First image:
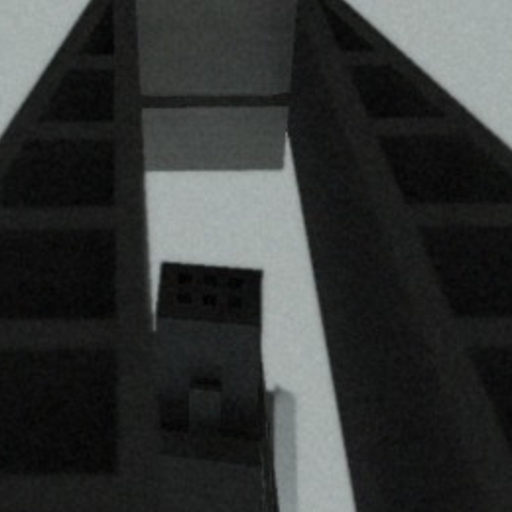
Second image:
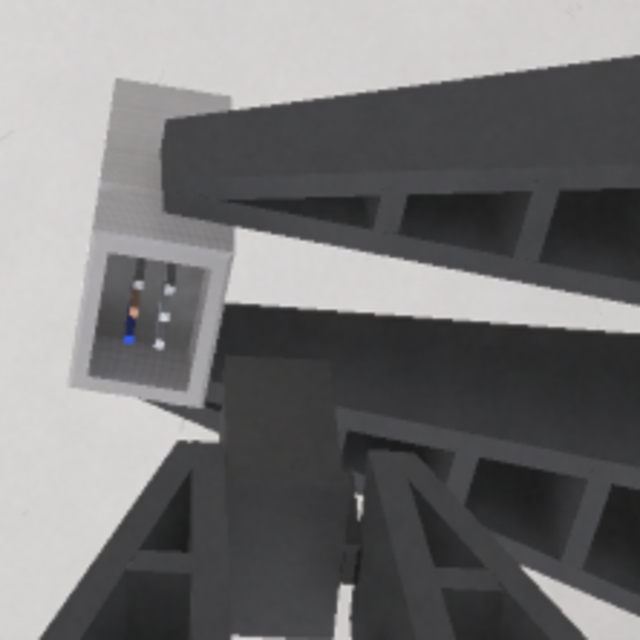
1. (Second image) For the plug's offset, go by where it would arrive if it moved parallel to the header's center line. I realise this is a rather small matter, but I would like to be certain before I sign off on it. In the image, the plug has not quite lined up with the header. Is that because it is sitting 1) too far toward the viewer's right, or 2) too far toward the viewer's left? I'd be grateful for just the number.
1
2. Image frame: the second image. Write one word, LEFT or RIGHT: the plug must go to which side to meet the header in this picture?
LEFT
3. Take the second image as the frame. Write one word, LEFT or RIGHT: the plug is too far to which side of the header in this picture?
RIGHT
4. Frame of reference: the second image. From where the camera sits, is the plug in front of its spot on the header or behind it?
behind
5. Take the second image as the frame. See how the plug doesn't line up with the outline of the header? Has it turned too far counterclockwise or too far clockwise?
counterclockwise
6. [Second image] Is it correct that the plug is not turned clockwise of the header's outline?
Yes
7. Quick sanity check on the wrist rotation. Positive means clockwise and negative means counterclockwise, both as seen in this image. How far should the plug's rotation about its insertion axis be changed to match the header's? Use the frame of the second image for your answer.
7°
